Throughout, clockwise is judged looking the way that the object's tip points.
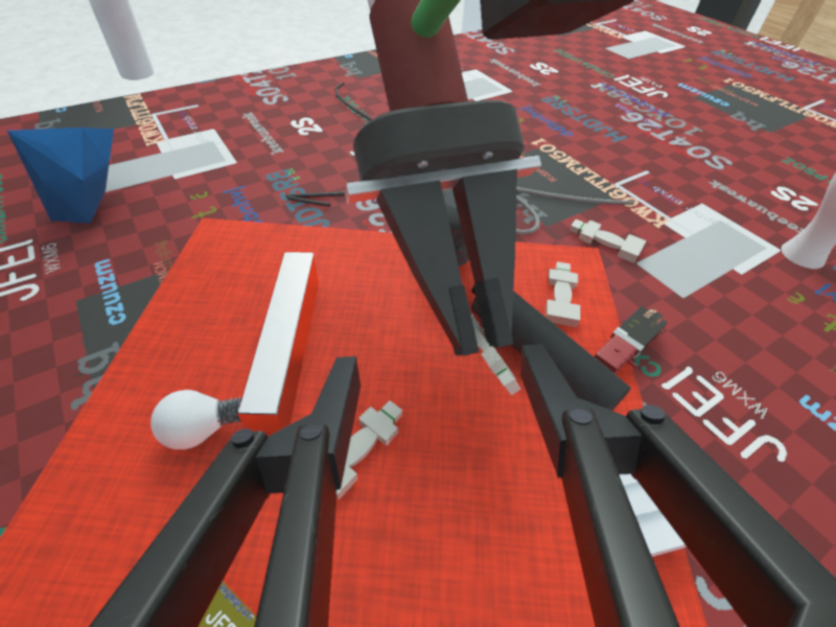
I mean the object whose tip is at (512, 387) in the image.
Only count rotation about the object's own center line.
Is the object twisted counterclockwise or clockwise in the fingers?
Clockwise
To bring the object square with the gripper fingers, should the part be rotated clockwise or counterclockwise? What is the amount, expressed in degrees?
Counterclockwise, 30 degrees
